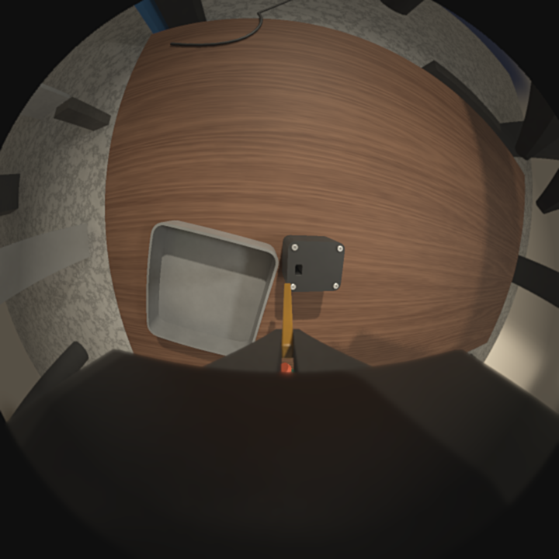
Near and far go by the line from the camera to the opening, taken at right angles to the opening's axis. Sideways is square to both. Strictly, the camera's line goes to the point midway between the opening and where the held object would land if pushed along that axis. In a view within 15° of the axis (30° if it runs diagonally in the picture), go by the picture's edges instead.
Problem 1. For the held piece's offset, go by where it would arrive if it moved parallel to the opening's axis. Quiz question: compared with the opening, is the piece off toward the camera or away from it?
Away from it
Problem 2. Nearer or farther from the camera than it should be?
farther
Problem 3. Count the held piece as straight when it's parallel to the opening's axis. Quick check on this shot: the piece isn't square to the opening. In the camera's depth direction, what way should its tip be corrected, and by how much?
Toward the camera, 3.5°
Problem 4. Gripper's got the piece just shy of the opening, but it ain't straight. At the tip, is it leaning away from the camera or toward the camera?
Away
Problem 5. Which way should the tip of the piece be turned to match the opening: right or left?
Left
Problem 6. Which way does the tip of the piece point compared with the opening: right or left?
Right
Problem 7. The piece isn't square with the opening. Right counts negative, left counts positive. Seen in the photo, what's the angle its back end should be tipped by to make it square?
-6.8°
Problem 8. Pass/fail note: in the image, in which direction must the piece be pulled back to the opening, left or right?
Right
